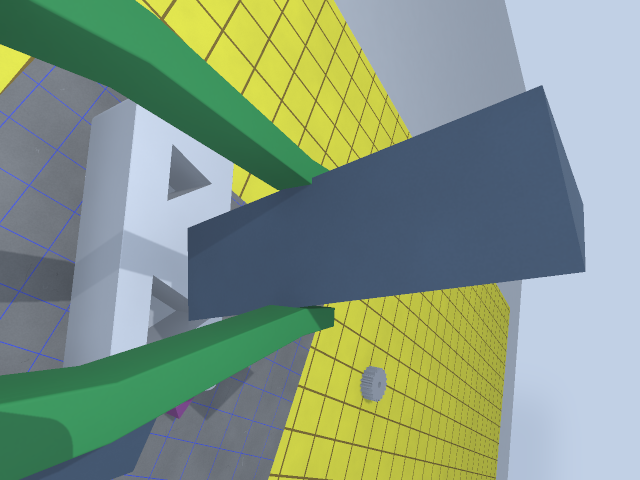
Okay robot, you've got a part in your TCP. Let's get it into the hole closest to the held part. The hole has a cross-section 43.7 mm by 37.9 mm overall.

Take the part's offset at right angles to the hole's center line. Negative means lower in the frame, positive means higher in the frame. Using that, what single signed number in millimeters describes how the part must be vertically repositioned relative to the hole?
-23.6 mm
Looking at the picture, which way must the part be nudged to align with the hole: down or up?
Down
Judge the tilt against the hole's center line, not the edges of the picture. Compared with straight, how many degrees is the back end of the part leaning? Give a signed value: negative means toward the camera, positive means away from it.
-3°
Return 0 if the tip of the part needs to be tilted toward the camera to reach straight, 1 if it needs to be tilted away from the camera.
0
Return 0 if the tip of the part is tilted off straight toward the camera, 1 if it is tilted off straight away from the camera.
1
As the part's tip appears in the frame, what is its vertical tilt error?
Tip tilted down
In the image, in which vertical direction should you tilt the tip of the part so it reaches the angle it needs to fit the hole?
Up
